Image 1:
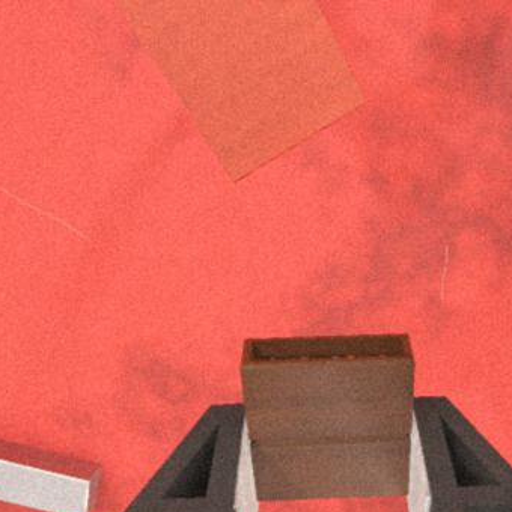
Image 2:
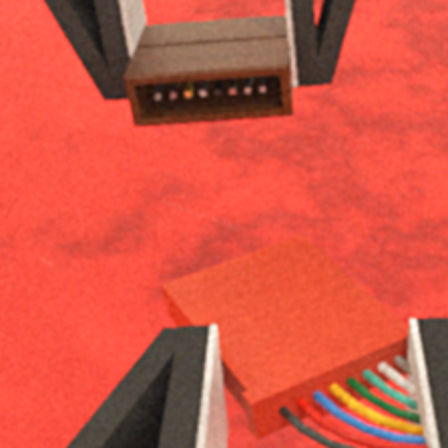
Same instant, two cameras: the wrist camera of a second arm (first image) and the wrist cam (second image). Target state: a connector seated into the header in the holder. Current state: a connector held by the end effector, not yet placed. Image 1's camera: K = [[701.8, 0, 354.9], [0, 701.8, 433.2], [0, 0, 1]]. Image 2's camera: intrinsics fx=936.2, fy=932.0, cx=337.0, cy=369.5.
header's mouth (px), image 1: (327,348)
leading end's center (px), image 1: (298,140)
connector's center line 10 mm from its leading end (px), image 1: (254,61)
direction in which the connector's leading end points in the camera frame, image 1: [0.48, 0.70, 0.53]
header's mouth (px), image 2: (209,97)
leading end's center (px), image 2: (234,272)
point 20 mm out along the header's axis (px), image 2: (197,159)
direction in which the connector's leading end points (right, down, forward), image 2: [-0.50, -0.52, 0.69]
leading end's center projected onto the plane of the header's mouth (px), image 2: (242,196)
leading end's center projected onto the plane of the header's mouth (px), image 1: (307,295)

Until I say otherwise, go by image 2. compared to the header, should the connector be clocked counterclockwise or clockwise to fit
clockwise

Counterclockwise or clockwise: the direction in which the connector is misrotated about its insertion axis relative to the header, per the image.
counterclockwise

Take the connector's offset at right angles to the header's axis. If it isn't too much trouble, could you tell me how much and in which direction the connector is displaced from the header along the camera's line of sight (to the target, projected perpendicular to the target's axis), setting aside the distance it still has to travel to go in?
13.6 mm away from the camera

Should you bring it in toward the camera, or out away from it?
In toward the camera

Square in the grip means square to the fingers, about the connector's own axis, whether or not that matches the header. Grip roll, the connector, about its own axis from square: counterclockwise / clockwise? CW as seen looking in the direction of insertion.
counterclockwise

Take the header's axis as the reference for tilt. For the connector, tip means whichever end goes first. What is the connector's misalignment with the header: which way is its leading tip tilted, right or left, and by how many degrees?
Left, 27.6 degrees

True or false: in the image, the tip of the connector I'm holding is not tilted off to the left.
False

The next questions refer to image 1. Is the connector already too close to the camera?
No

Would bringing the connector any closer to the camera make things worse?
No
